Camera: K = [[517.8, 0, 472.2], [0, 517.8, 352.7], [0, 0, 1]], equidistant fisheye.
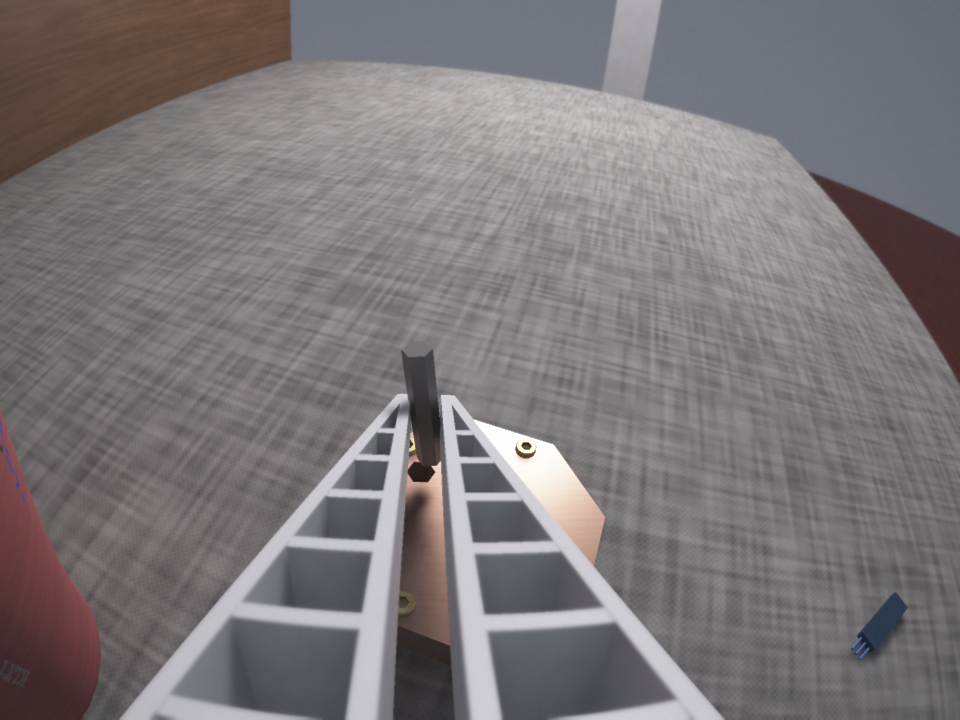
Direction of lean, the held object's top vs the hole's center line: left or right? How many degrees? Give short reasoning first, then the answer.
Tip at (430, 457)
30 mm back along its center line: (419, 374)
If it were straight, that would be at (433, 382)
The difference has a component of 13.4 px left
At about 4.06 px/mm, that's 13.4 / 4.06 = 3.3 mm
Its top leans asin(3.3 / 30) = 6° that way, so its tip points right
So: 6° left
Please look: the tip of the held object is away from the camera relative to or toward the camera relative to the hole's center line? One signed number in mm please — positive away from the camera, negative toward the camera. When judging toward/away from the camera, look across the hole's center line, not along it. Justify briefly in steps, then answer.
Tip at (430, 457), hole at (420, 471)
Gap along the axis ≈ 7.8 mm
Pushed straight in, it lands at (429, 473)
Its miss has a component of 1.7 px toward the camera
Scale that way ≈ 2.7 px/mm
Offset = 1.7 / 2.7 = 0.6 mm
So: -0.6
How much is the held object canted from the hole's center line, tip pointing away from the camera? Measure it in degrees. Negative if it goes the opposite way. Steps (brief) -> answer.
If it were straight, the held object would be seen about 38° from end-on
It's seen about 44° from end-on
Its top leans 44 - 38 = 6° away from the camera, so its tip points toward the camera
So: -6
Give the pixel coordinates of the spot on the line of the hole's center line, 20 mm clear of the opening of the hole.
(421, 427)
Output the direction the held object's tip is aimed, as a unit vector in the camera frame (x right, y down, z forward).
[0.03, 0.82, 0.57]
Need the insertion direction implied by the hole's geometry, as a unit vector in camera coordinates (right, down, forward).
[-0.08, 0.76, 0.65]
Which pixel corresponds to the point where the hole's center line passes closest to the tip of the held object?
(421, 455)
